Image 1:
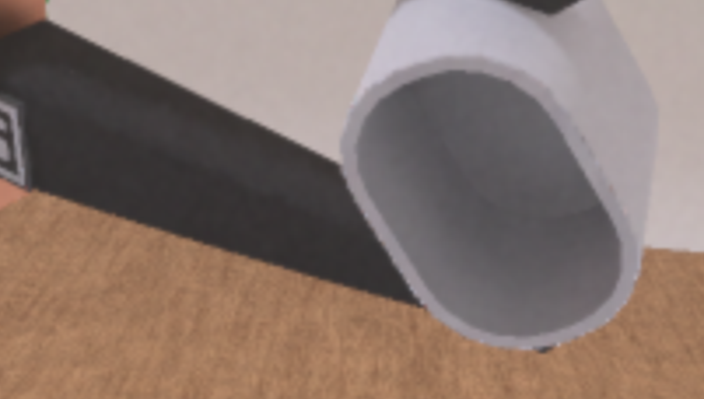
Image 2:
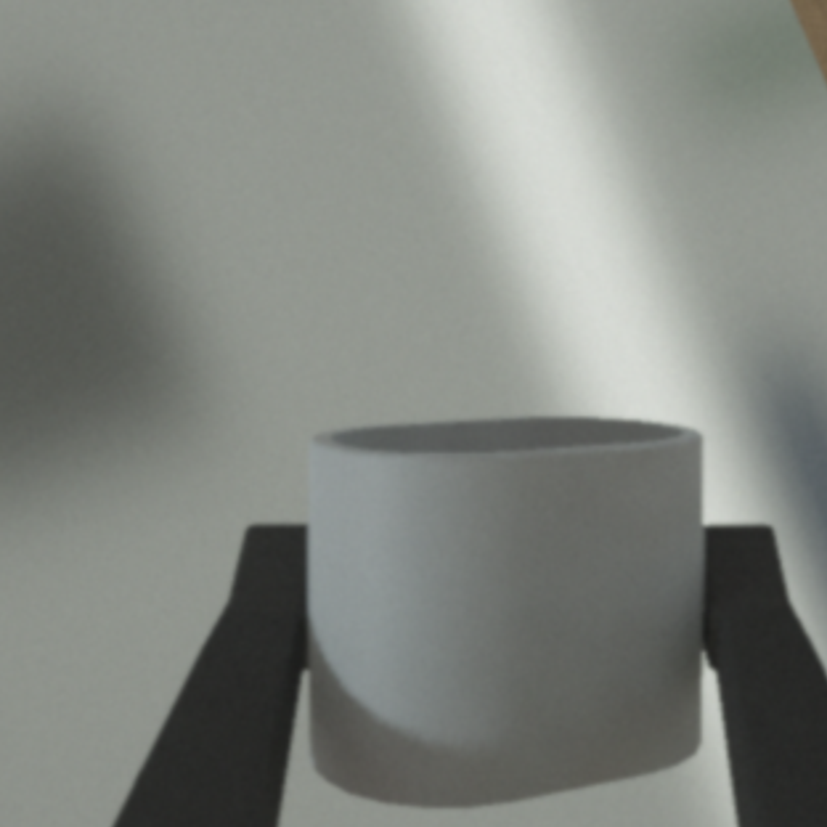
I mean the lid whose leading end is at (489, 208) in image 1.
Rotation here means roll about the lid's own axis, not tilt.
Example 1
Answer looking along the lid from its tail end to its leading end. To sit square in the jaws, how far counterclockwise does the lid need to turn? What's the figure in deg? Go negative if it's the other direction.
29.0

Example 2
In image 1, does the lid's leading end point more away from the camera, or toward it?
Toward
